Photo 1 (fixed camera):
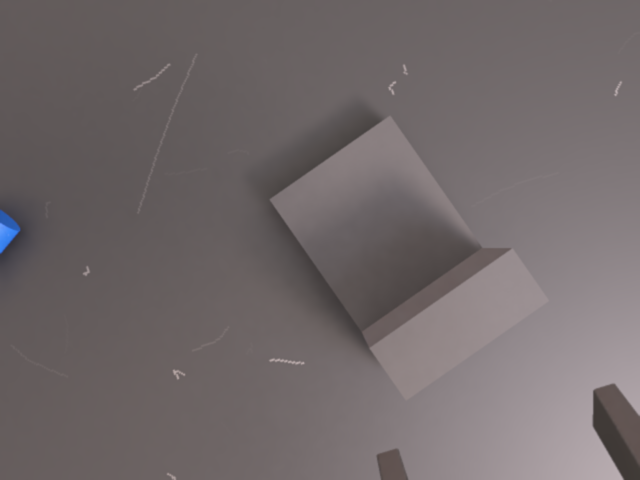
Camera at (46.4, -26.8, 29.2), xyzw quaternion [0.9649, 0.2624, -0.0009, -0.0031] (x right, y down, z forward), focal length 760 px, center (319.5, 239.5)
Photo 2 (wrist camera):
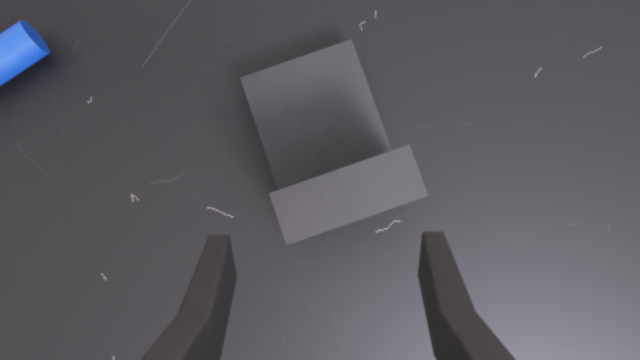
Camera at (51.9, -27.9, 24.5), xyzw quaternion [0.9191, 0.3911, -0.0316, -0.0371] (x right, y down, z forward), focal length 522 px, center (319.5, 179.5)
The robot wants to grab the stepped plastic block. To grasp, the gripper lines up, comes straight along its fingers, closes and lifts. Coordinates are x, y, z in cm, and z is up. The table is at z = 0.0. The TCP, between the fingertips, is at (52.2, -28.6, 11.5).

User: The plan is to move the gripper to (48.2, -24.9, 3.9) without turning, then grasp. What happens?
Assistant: A finger hits the stepped plastic block on the way in.

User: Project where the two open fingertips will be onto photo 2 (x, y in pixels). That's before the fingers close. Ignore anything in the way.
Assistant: (268, 111) and (383, 109)

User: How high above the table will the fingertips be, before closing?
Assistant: 3.9 cm

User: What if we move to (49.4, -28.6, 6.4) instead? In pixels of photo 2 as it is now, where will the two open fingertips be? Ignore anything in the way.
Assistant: (206, 189) and (337, 187)

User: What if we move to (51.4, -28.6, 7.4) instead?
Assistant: (239, 231) and (380, 228)

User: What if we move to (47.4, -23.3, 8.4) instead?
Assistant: (271, 27) and (415, 24)
